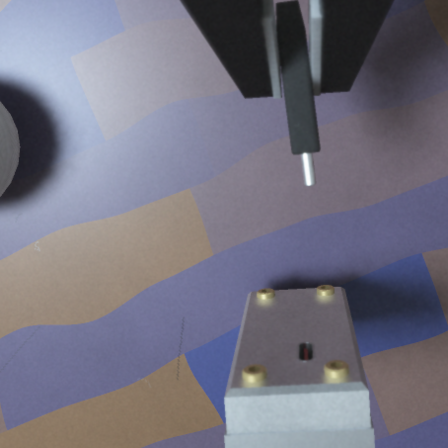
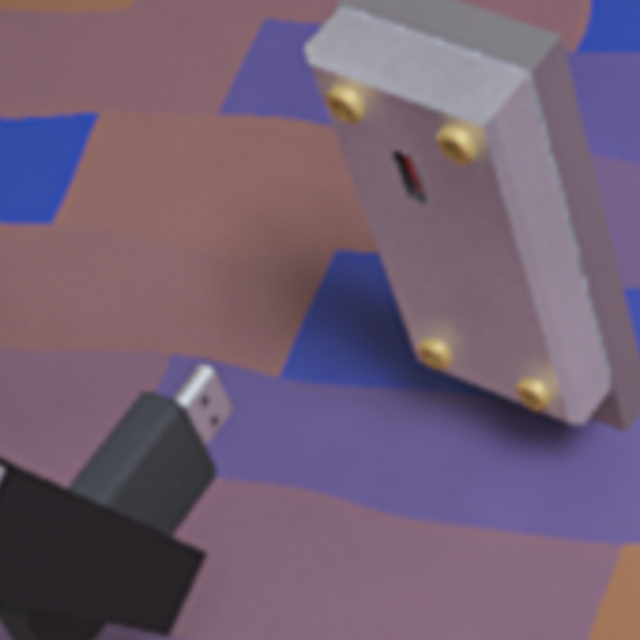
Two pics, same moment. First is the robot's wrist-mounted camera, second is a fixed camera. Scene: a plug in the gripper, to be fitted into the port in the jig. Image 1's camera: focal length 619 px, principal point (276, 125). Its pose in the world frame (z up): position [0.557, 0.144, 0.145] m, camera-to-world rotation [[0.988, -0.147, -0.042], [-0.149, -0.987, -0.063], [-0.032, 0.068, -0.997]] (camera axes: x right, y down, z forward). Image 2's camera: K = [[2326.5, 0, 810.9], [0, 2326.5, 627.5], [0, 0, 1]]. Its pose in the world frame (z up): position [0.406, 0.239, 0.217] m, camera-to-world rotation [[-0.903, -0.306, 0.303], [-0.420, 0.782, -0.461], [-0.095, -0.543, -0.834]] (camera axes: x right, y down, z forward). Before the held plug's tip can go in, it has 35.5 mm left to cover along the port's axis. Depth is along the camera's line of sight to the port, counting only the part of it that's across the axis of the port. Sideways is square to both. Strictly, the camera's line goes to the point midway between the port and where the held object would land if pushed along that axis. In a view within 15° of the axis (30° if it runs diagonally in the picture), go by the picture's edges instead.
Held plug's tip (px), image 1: (310, 182)
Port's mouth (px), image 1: (305, 351)
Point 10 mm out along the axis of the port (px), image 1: (302, 305)
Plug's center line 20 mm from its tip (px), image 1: (298, 88)
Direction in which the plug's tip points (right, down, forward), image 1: [0.13, 0.99, 0.07]
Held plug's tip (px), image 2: (216, 387)
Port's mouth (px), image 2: (409, 176)
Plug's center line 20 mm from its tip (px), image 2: (117, 517)
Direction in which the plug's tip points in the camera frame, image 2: [0.44, -0.77, 0.46]
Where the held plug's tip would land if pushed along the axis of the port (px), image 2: (392, 180)
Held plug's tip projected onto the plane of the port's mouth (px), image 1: (320, 346)
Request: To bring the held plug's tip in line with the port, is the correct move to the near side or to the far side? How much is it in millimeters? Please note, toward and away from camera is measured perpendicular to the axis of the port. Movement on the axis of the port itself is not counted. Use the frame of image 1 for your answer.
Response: 2.1 mm to the near side
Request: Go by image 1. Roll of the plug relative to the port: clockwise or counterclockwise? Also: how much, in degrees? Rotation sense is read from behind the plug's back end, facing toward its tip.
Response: 0.0°
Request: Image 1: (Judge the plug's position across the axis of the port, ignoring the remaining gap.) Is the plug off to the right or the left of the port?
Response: It's off to the right.
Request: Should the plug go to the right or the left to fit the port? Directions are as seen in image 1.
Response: It should go to the left.
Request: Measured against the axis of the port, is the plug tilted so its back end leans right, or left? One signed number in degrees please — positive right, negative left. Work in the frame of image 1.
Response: -3.5
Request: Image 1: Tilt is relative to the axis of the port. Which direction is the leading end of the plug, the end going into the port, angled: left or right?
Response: right
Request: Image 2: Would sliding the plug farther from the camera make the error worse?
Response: Yes
